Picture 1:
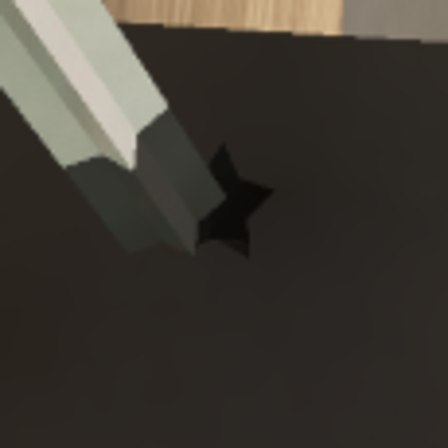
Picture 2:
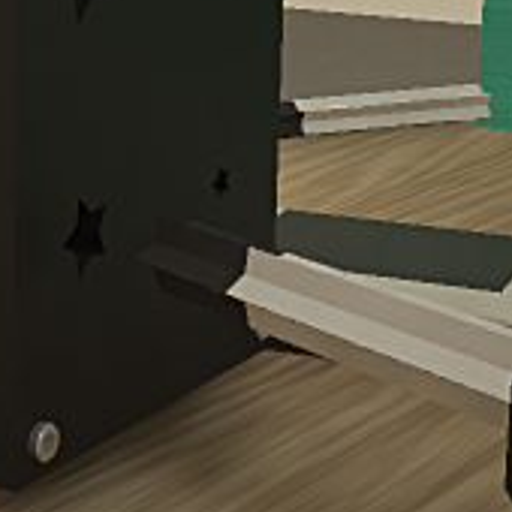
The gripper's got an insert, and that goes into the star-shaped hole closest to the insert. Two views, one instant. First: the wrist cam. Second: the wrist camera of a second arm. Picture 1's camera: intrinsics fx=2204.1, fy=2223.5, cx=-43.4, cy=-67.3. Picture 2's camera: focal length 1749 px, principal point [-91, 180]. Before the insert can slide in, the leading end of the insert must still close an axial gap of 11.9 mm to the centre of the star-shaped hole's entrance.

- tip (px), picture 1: [169, 211]
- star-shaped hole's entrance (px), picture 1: [218, 204]
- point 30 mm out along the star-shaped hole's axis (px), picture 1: [97, 191]
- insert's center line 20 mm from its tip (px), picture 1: [100, 111]
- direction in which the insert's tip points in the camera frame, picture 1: [0.37, 0.51, 0.78]
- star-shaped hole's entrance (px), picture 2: [86, 236]
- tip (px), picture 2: [168, 250]
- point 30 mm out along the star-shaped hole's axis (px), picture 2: [292, 272]
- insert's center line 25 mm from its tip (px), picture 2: [299, 298]
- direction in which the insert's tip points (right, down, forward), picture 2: [-0.49, -0.19, 0.85]
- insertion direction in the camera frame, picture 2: [-0.79, -0.13, 0.60]
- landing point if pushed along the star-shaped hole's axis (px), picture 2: [91, 236]
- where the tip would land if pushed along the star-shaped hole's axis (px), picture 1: [213, 215]
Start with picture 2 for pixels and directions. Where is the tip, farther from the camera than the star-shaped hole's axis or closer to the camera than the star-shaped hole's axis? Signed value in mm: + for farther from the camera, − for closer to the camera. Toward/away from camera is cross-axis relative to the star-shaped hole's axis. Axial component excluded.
1.2
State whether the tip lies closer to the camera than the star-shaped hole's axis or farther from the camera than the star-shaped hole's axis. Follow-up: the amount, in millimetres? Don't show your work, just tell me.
1.2 mm farther
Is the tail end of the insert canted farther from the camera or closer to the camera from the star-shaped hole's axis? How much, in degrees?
22° closer
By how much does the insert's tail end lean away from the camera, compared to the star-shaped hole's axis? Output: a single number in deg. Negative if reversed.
-22
